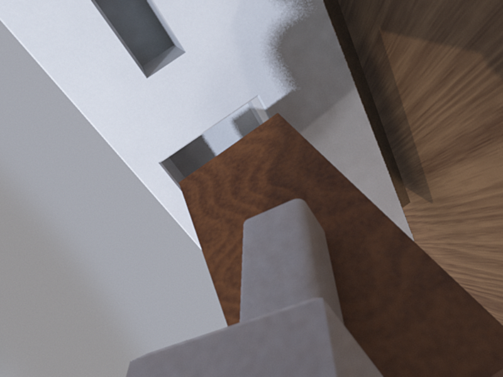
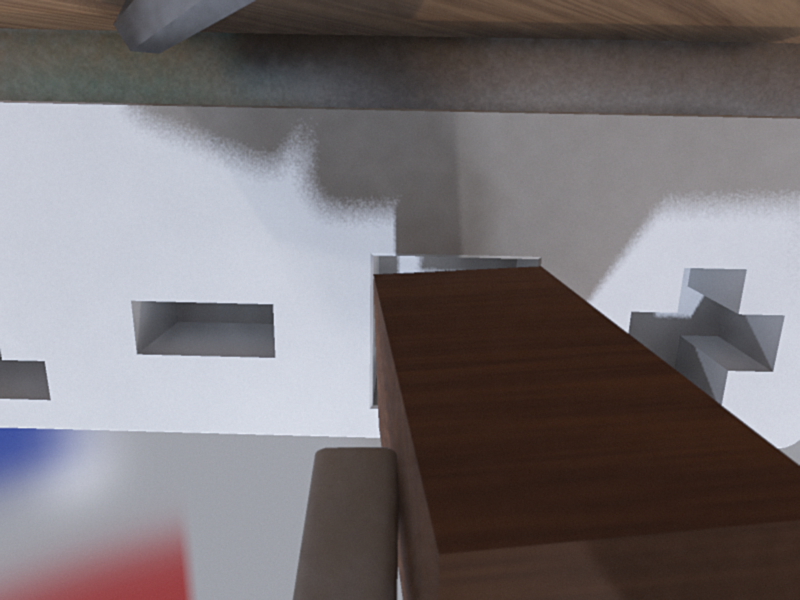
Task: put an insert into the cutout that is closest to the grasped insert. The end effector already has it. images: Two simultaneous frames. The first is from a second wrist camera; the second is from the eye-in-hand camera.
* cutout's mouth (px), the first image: (238, 172)
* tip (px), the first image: (255, 186)
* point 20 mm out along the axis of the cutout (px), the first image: (259, 201)
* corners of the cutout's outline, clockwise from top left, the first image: (161, 162), (258, 96), (304, 181), (221, 238)
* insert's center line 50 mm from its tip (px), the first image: (351, 333)
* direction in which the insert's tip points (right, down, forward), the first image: [-0.33, -0.53, 0.78]
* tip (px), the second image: (457, 348)
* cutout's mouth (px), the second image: (452, 335)
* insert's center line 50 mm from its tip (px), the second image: (547, 525)
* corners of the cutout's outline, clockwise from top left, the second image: (373, 255), (538, 259), (525, 410), (372, 406)
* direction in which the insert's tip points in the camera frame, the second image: [-0.11, -0.31, 0.94]
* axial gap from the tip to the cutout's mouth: 12.3 mm
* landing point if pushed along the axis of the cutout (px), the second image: (452, 328)
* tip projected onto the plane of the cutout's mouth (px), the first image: (243, 169)
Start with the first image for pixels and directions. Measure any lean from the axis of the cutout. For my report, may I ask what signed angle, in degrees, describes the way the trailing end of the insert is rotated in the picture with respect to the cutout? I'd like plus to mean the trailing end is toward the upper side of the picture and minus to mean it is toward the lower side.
-8°
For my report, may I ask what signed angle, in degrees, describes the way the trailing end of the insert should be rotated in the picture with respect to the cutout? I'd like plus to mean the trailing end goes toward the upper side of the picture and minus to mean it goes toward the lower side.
+8°
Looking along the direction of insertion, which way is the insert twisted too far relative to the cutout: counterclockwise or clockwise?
counterclockwise
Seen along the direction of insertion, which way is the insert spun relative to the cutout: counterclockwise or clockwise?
It's spun counterclockwise.
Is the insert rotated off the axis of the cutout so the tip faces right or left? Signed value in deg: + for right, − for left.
-1
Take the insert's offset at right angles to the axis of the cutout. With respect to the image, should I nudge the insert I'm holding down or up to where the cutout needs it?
down
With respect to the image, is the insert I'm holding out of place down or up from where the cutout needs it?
up
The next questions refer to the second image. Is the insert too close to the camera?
Yes.
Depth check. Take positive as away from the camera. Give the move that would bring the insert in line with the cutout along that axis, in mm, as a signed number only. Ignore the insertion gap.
+1.6
